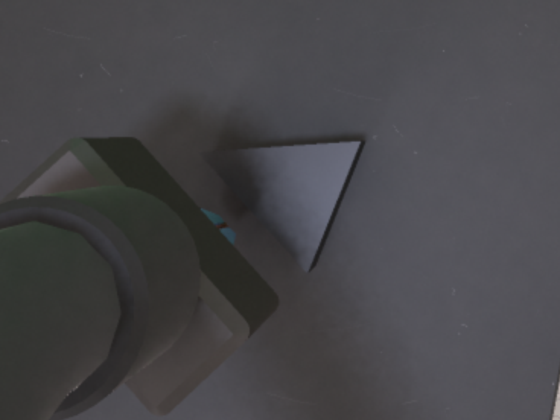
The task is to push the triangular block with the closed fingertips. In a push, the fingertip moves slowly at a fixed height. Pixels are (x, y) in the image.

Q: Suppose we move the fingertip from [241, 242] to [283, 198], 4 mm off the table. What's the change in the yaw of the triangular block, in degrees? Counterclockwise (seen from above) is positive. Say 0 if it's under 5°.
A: 0
